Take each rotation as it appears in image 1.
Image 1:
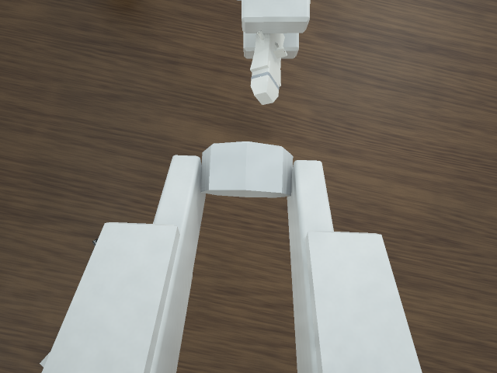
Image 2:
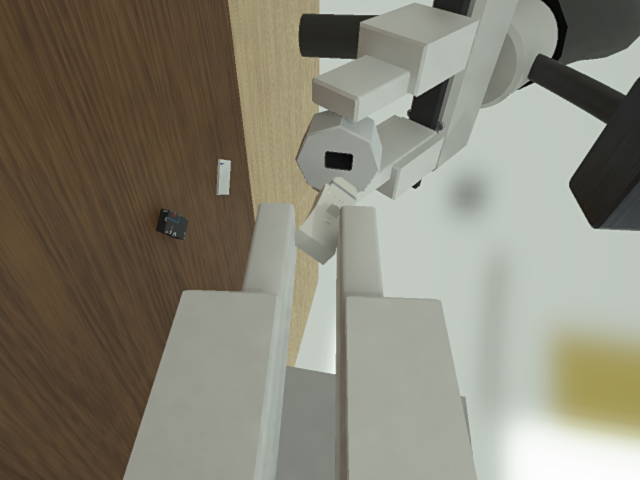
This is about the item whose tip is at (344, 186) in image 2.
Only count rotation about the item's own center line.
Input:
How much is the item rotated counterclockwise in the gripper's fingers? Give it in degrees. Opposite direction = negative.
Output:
30

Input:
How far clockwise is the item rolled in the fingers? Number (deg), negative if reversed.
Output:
-30
